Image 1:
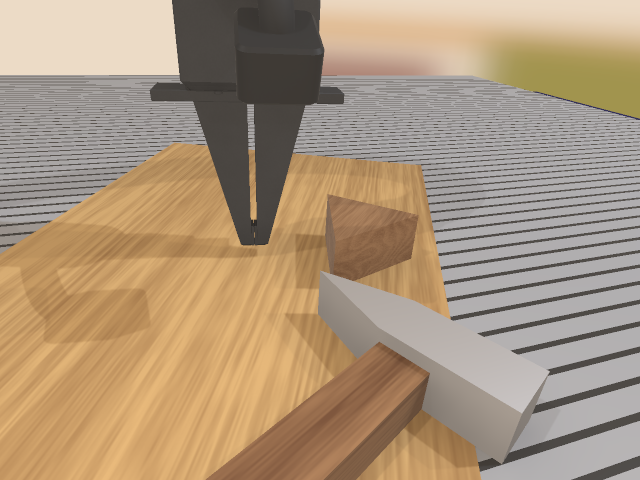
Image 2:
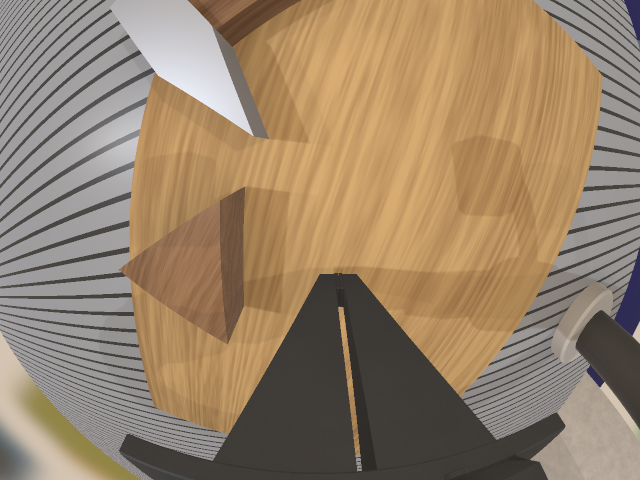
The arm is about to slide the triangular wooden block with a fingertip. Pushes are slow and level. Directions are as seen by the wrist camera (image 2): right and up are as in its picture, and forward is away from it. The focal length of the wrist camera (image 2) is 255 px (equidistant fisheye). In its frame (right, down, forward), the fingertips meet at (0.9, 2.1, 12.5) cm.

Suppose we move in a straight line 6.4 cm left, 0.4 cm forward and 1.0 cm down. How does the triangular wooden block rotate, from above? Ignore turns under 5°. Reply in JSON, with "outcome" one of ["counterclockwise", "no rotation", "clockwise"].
{"outcome": "clockwise"}

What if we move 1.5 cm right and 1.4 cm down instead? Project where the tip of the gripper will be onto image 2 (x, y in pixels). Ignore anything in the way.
(365, 308)
